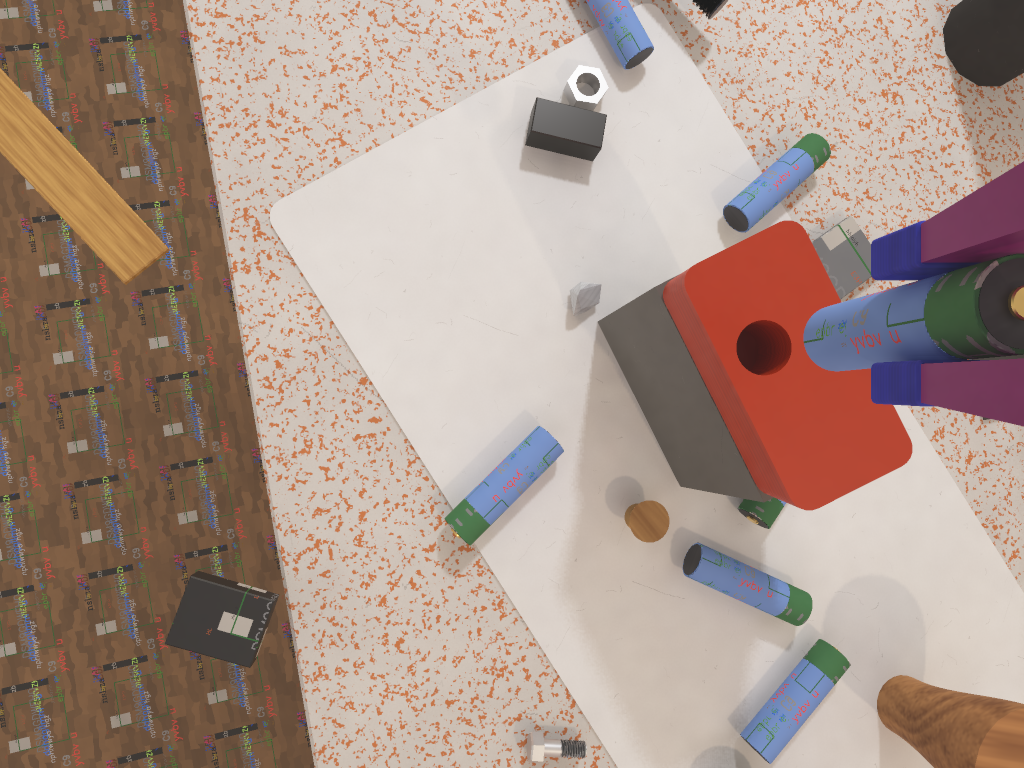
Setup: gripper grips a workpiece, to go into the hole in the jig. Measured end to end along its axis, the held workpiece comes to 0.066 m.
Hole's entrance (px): (764, 347)
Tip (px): (835, 338)
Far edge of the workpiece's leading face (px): (866, 334)
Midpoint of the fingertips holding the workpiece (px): (913, 321)
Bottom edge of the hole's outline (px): (767, 375)
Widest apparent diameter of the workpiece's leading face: 66 px
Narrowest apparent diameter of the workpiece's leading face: 64 px
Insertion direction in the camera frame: [0.00, 0.00, 1.00]
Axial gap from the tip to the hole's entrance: 48.9 mm
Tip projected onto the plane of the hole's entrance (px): (767, 348)
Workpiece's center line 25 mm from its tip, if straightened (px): (885, 331)

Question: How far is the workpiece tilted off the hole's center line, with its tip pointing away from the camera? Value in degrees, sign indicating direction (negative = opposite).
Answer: -2

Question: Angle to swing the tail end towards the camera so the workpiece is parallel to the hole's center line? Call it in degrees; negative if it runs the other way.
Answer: 2

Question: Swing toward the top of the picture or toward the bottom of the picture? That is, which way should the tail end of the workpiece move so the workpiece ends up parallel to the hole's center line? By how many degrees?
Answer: 1° down

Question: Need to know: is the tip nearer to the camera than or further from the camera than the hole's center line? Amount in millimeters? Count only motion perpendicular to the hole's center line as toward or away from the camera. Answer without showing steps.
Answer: 1.1 mm further

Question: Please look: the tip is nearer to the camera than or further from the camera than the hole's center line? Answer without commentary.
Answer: Further
